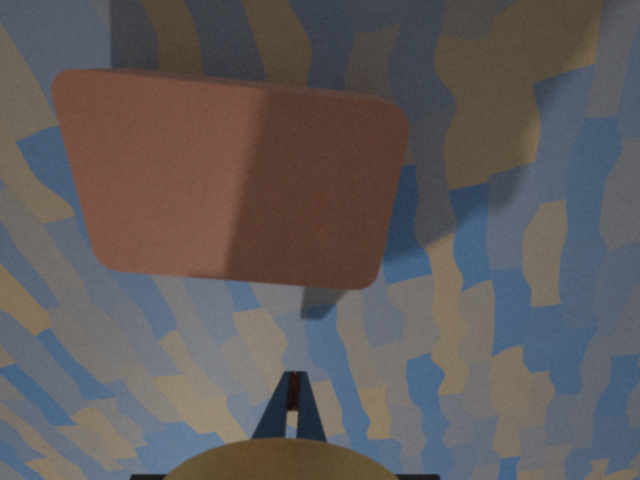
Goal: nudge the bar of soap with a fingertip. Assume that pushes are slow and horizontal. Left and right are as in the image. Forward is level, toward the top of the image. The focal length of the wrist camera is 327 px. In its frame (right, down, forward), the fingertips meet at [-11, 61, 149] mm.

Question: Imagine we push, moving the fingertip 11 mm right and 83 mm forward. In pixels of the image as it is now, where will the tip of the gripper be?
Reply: [319, 202]

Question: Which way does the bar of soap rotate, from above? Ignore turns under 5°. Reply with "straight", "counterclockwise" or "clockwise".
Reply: counterclockwise

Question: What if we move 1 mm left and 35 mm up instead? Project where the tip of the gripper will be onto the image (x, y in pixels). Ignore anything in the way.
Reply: [285, 455]

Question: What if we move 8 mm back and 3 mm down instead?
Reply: [296, 379]

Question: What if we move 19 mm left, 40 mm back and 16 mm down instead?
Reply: [264, 400]

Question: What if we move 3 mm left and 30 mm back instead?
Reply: [292, 415]

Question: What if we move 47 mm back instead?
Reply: [298, 435]
